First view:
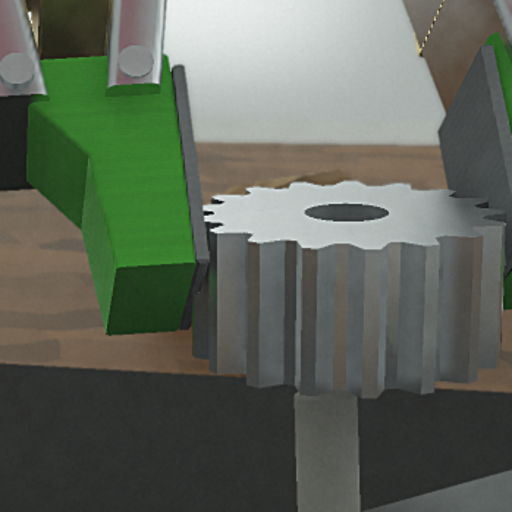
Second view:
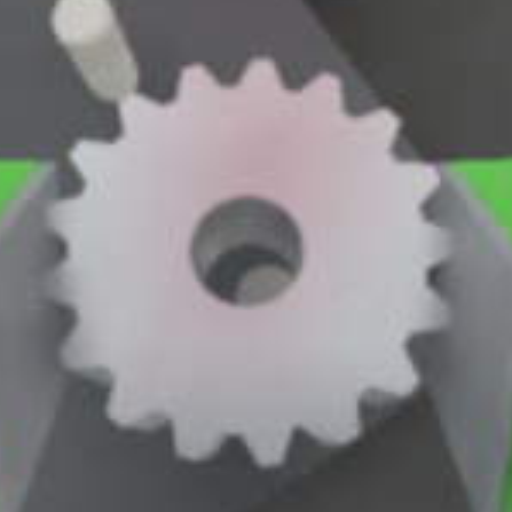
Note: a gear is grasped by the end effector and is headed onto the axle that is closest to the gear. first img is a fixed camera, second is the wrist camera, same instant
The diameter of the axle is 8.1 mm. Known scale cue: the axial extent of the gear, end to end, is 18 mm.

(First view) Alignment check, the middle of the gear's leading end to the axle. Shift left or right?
left

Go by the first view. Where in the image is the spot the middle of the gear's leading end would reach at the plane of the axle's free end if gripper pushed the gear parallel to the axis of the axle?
(344, 389)

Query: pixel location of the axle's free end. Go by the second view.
(269, 298)

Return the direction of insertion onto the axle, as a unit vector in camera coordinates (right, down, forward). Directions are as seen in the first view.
[0.05, 0.99, 0.13]

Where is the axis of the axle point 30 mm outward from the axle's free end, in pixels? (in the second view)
(277, 283)

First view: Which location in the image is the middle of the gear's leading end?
(343, 349)

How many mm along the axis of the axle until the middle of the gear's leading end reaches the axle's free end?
5 mm

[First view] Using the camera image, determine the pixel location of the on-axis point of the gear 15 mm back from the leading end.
(345, 236)

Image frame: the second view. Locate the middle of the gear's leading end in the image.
(250, 288)

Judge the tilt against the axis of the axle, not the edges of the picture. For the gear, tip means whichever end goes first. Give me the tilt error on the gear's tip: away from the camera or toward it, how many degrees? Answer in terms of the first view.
Away from the camera, 8°

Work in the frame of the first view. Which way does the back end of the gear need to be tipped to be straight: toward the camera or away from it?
The back end needs to be tipped away from the camera.

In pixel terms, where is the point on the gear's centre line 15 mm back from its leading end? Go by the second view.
(247, 258)

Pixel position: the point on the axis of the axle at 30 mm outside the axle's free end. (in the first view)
(319, 159)

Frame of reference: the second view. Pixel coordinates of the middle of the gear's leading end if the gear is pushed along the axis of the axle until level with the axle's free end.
(250, 290)

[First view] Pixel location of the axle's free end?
(325, 389)

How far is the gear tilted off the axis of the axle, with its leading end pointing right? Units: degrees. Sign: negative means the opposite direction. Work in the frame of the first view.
-3

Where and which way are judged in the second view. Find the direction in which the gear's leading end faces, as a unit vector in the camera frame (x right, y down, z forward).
[0.02, 0.44, 0.90]
